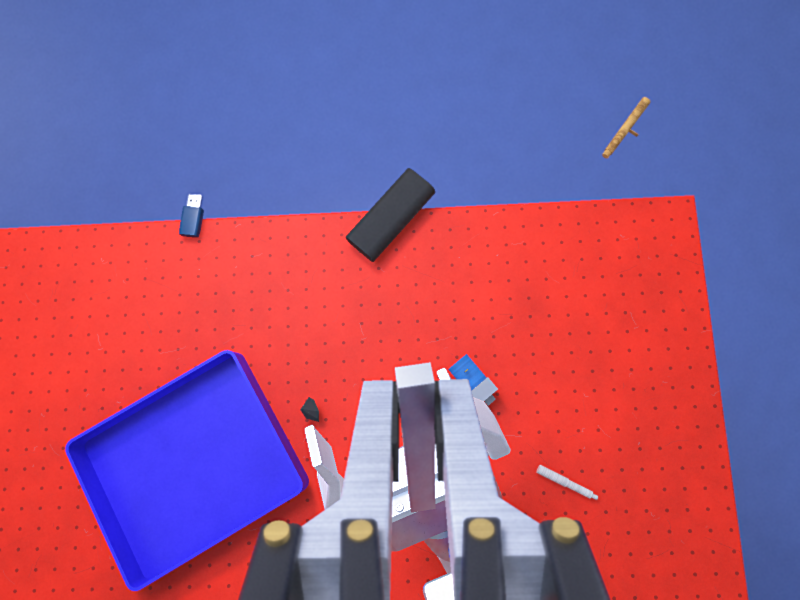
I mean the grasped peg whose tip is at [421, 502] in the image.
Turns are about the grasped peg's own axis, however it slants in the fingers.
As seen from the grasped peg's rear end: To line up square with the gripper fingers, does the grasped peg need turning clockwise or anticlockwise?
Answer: Clockwise
